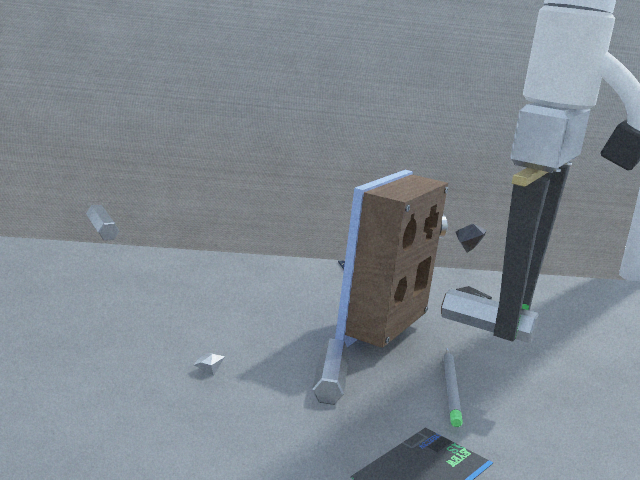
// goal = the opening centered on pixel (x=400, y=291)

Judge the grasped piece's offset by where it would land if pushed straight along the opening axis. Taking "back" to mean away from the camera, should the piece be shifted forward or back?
back

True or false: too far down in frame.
False
